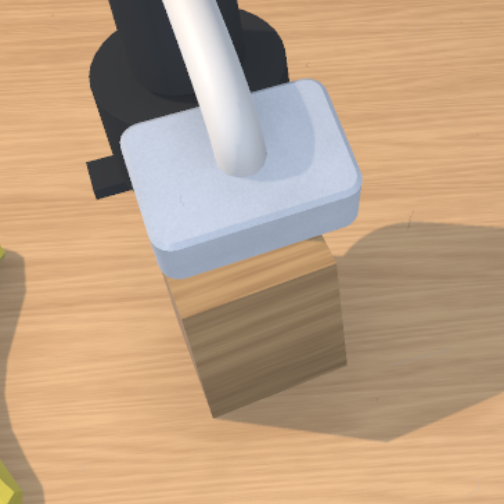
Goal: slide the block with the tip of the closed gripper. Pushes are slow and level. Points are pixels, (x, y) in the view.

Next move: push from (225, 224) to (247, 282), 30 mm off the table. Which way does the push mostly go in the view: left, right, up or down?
down

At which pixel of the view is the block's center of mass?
(250, 295)

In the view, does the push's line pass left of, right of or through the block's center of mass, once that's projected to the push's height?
Through it

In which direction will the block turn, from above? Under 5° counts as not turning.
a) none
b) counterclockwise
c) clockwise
a
